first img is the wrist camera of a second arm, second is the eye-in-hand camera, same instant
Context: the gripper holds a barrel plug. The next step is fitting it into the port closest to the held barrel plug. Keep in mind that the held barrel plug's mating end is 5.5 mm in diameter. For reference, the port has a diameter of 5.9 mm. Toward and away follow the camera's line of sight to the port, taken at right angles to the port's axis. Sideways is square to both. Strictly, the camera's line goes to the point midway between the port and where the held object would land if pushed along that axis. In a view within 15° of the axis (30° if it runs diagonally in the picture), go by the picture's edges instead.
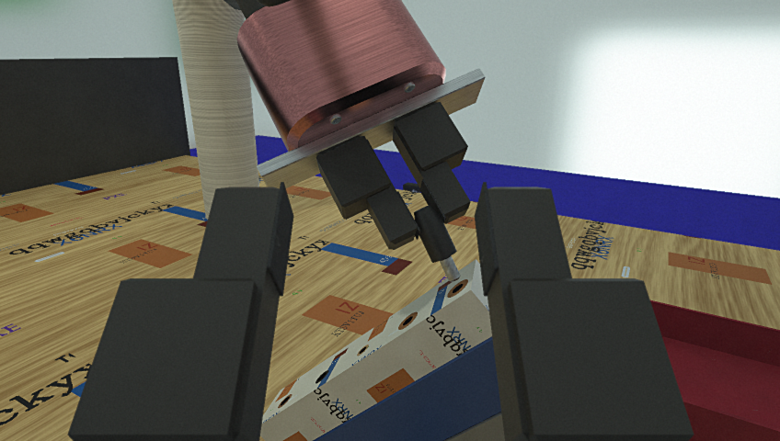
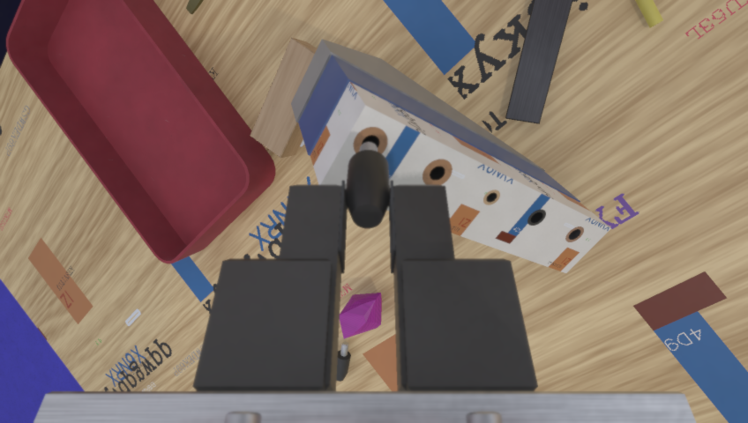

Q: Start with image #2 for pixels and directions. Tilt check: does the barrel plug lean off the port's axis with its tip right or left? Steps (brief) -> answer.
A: Tip at (368, 148)
30 mm back along its center line: (367, 208)
If it were straight, that would be at (399, 203)
The difference has a component of 29.8 px left
At about 4.02 px/mm, that's 29.8 / 4.02 = 7.4 mm
Its back end leans asin(7.4 / 30) = 14° that way, so its tip points right
Answer: right
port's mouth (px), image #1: (457, 288)
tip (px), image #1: (455, 279)
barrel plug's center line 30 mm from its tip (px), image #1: (425, 215)
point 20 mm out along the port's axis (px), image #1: (427, 253)
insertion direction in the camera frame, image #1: [0.65, 0.76, 0.11]
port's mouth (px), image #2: (370, 143)
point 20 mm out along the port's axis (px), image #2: (389, 175)
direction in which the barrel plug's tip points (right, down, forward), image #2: [0.00, -0.62, 0.79]
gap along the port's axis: 3.5 mm
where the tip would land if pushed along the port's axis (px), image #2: (365, 143)
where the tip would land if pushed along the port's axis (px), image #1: (460, 285)

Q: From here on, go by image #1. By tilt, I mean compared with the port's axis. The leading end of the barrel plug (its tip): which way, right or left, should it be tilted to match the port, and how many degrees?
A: Right, 15°

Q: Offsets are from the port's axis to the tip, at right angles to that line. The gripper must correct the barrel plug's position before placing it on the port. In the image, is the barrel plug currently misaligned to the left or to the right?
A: To the right

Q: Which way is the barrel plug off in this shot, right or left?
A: It's off to the right.
